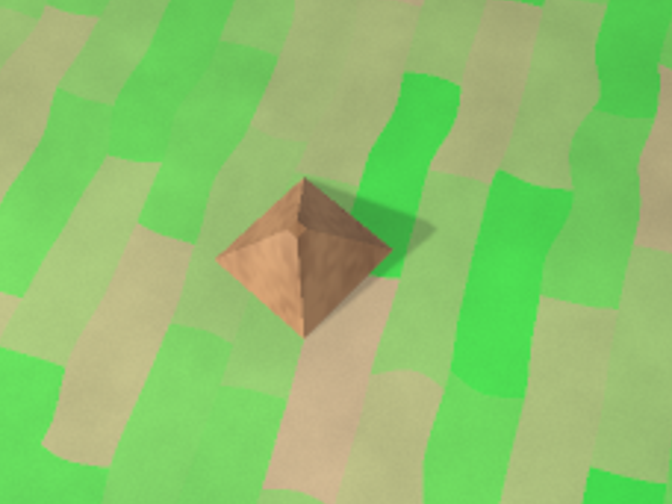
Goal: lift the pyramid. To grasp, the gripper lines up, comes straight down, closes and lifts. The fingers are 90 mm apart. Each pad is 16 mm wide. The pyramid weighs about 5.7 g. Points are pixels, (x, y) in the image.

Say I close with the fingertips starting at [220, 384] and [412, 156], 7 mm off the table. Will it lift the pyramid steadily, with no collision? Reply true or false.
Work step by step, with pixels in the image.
Way in: clear.
The fingers overlap it by 11 mm from their tips.
They meet a corner or a slope.
That's too steep for friction to hold.
Answer: false
